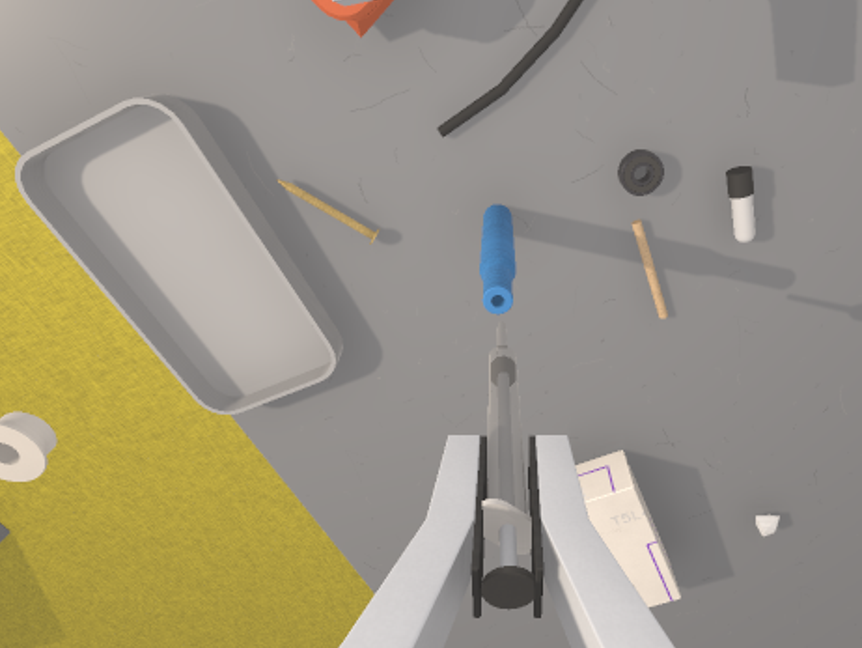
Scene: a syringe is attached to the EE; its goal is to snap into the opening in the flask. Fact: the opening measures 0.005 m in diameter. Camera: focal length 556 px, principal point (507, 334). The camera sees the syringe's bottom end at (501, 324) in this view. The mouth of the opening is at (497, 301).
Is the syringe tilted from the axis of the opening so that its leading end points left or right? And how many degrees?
0 degrees
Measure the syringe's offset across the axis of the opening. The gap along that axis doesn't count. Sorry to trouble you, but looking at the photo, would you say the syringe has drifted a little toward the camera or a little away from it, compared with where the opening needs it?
away
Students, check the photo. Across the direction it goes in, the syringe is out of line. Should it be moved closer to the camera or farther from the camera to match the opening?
Closer
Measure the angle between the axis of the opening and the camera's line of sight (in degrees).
25 degrees
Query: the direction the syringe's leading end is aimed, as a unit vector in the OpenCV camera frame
[-0.02, -0.48, 0.88]
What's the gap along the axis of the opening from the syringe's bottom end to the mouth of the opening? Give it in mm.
1.9 mm
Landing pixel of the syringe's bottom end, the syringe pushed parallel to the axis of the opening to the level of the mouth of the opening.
(501, 322)
